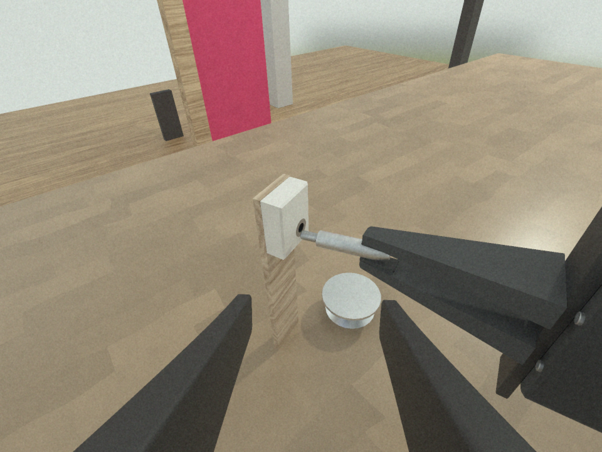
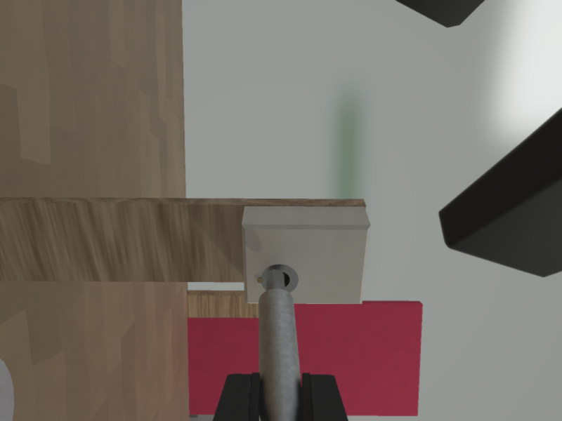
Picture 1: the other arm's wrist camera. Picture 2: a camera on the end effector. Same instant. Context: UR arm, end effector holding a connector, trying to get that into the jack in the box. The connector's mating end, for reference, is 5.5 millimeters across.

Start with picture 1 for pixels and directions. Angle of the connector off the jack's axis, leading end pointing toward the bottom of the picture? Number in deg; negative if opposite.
+7

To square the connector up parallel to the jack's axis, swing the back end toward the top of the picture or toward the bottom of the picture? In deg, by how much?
down, 7 degrees

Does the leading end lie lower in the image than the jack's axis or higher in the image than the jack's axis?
lower

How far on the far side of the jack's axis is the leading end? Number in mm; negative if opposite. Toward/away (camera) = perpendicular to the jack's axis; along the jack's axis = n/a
-1.8

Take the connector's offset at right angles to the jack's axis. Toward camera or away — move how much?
1.8 mm away from the camera.

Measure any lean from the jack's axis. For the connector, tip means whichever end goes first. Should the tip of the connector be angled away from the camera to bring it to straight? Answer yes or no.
yes
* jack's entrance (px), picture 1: (301, 227)
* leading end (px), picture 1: (301, 234)
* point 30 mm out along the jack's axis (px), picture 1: (347, 244)
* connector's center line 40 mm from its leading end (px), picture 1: (368, 249)
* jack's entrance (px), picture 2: (279, 279)
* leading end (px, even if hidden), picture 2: (274, 274)
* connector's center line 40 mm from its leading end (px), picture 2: (280, 394)
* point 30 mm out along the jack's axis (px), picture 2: (278, 351)
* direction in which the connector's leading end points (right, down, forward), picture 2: [-0.04, -0.57, 0.82]
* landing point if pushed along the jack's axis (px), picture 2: (274, 269)
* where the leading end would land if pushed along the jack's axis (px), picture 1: (297, 233)
